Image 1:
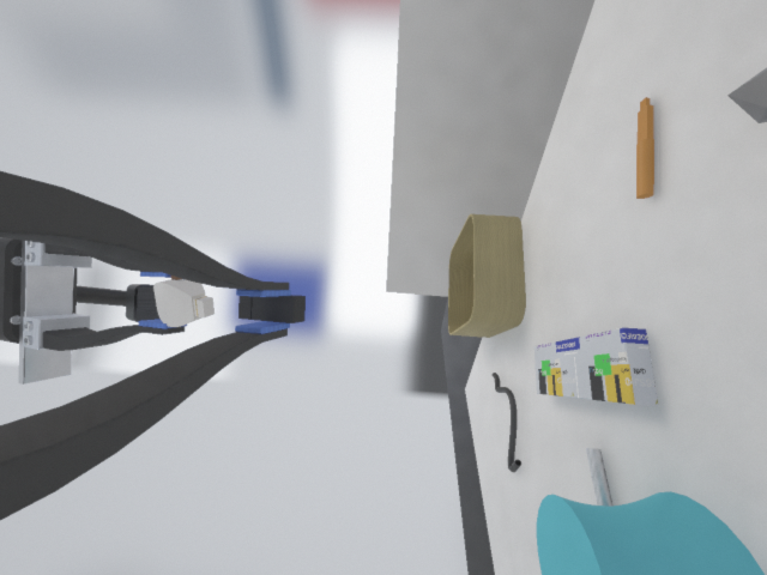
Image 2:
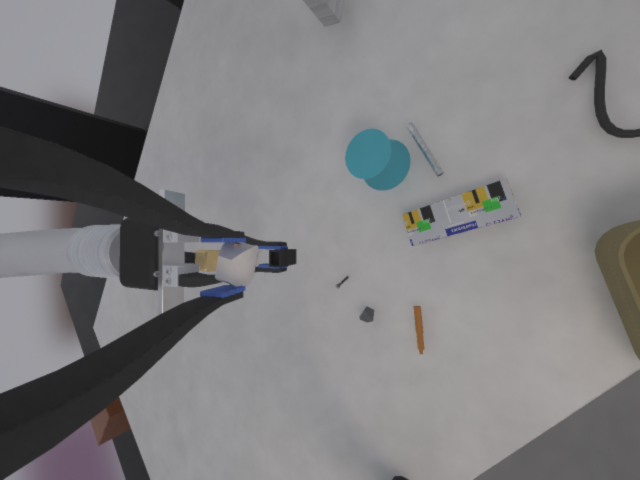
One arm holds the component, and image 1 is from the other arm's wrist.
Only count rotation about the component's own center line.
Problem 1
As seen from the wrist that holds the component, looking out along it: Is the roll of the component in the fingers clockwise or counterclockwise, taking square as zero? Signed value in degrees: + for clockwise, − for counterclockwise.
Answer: 15

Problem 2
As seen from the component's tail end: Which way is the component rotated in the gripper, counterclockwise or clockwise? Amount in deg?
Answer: clockwise, 15°

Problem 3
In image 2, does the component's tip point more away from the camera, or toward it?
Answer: away

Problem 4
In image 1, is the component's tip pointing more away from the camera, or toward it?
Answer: toward
